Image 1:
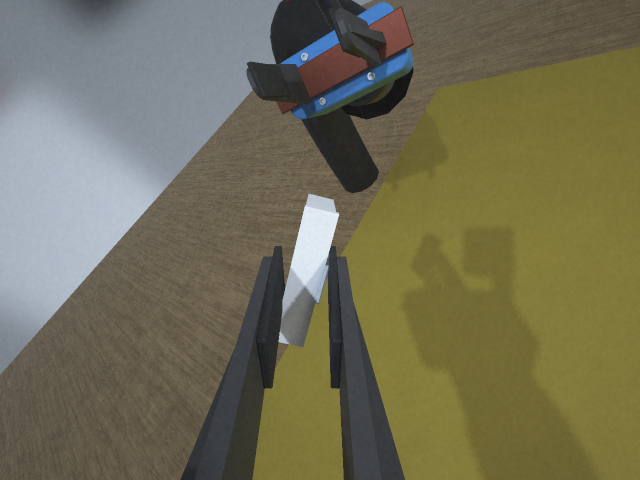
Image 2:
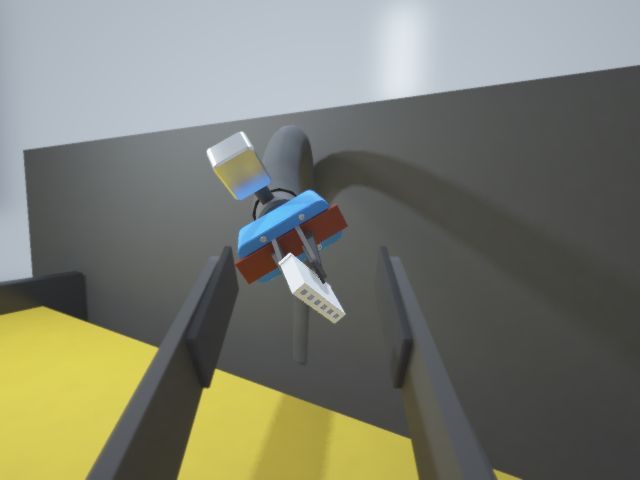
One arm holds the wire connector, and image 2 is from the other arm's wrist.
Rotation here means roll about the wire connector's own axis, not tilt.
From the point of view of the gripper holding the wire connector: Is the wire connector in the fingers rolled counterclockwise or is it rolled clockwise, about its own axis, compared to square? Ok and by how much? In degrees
clockwise, 13.9°
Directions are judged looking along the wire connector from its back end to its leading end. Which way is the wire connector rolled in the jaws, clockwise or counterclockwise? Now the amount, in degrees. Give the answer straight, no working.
clockwise, 13.9°
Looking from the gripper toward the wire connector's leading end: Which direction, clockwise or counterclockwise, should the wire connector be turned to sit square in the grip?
counterclockwise
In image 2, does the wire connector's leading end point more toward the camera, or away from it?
toward
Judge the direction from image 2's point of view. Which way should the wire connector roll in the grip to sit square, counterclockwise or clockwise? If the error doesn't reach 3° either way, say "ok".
clockwise
